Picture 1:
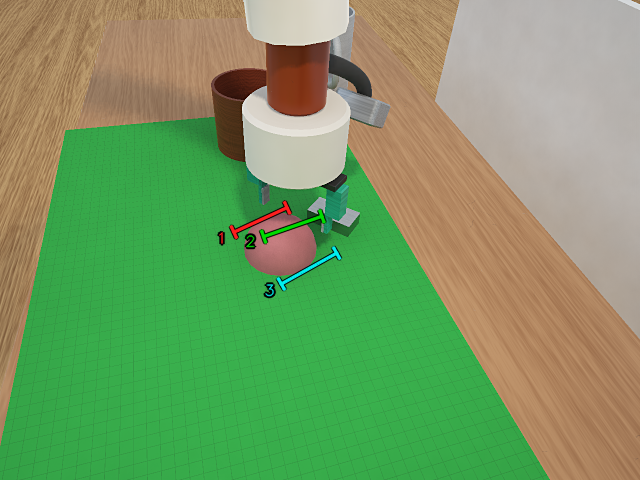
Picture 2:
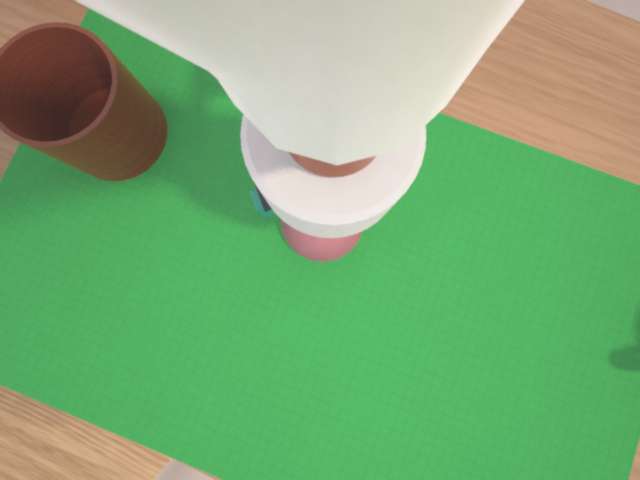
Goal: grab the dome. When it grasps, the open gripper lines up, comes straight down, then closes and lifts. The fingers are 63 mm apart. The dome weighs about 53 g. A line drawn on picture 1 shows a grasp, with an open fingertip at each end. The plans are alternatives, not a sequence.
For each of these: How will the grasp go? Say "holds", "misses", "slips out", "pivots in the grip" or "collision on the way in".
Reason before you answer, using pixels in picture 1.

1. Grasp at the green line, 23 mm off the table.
Open fingertips: (263, 236) and (321, 216)
Way in: a finger hits the dome at (264, 233).
Answer: collision on the way in

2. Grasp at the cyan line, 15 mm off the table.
Open fingertips: (281, 283) and (336, 253)
Way in: clear.
Between the pads: nothing. They close 11 mm to the side of it.
Answer: misses
